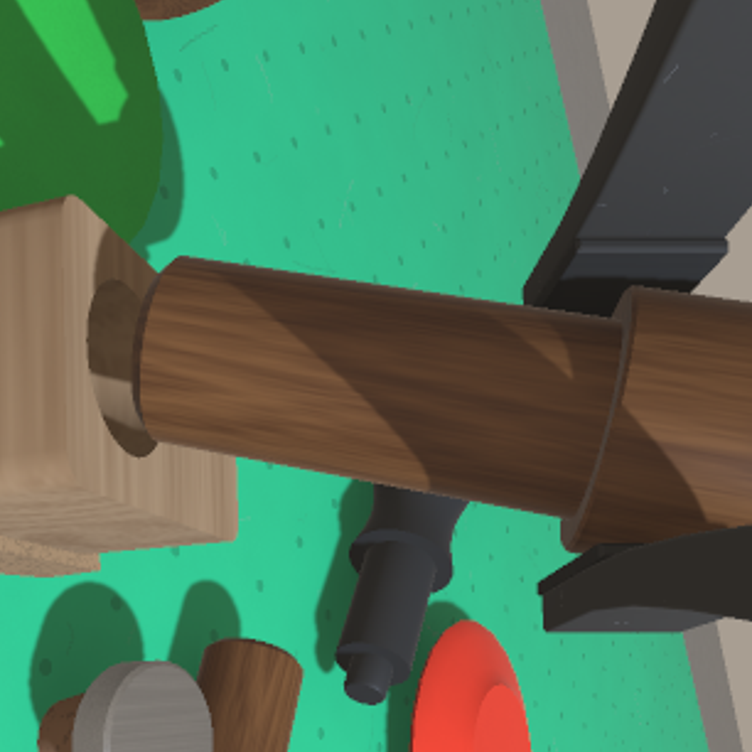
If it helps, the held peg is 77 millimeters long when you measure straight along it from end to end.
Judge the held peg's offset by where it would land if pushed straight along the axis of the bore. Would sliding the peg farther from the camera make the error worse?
No

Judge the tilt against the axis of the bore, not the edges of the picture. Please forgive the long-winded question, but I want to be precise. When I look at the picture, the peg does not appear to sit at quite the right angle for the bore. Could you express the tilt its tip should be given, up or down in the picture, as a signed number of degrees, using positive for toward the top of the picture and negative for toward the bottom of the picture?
-17.4°

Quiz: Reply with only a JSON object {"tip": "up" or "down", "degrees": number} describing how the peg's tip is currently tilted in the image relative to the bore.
{"tip": "up", "degrees": 17.4}

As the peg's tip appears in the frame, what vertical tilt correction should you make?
Tip tilted down

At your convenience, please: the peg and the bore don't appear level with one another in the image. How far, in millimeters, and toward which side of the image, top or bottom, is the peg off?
Toward the top, 2 mm

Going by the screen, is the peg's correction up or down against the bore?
The correction is down on the screen.

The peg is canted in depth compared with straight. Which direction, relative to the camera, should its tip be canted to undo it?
Away from the camera

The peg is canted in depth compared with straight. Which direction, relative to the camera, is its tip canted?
Toward the camera
